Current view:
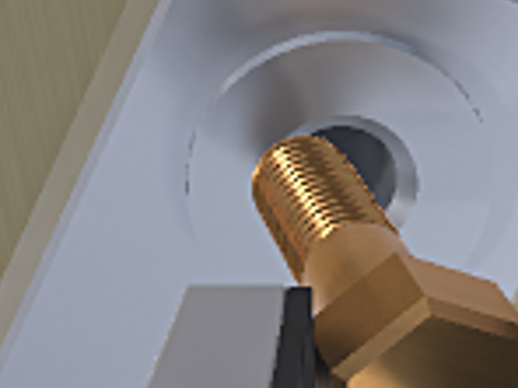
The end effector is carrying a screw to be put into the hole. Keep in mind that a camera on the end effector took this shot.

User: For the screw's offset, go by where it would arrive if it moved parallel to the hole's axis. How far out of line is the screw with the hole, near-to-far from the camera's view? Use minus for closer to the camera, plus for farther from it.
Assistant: -3.0 mm
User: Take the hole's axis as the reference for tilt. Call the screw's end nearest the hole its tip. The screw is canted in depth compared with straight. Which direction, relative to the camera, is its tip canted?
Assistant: Toward the camera
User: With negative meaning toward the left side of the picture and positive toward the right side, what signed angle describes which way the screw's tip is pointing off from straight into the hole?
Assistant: -9°
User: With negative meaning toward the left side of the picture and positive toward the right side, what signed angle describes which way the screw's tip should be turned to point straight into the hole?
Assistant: +9°
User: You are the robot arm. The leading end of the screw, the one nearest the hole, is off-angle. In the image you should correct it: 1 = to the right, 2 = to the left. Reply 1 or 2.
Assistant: 1
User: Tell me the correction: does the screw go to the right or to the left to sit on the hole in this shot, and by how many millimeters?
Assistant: To the right, 3.1 millimeters
